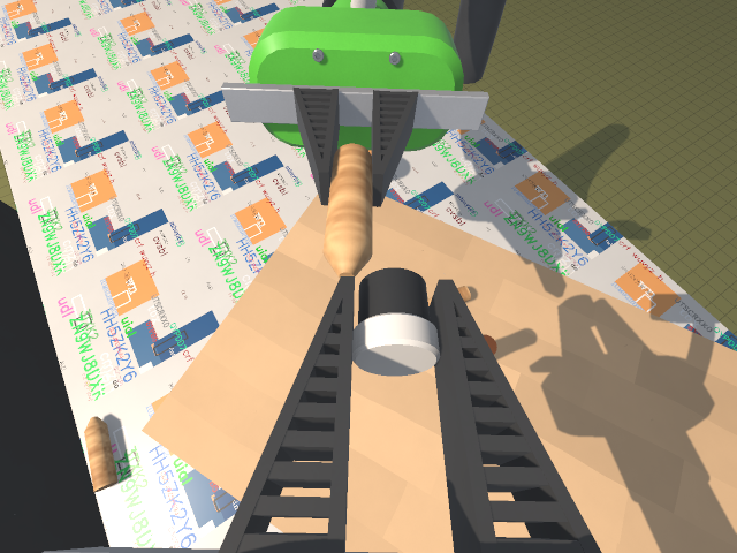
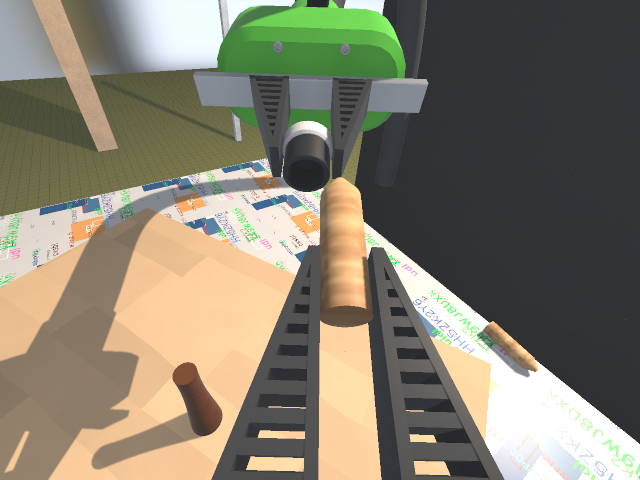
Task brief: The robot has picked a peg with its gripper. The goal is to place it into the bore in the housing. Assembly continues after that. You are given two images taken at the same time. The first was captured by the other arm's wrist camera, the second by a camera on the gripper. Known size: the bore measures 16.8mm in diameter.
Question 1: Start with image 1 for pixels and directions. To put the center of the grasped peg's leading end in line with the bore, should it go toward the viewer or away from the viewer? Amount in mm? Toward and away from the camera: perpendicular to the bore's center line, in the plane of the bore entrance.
Away, 0.6 mm

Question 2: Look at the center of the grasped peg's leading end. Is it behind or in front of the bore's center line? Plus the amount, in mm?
In front, 0.6 mm

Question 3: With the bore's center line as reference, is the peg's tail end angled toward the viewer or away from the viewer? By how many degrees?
0°
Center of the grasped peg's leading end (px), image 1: (346, 277)
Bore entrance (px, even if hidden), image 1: (392, 287)
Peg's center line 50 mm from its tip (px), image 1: (352, 176)
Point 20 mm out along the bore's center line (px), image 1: (390, 239)
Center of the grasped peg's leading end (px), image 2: (339, 181)
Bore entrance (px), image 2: (306, 175)
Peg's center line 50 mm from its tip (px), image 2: (344, 287)
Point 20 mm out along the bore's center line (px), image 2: (304, 209)
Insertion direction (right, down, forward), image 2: [0.02, -0.79, 0.61]
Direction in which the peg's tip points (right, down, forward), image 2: [0.02, -0.79, 0.61]
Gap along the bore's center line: 3.3 mm
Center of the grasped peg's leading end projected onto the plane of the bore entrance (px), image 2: (339, 176)
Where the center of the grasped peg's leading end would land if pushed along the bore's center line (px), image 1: (345, 285)
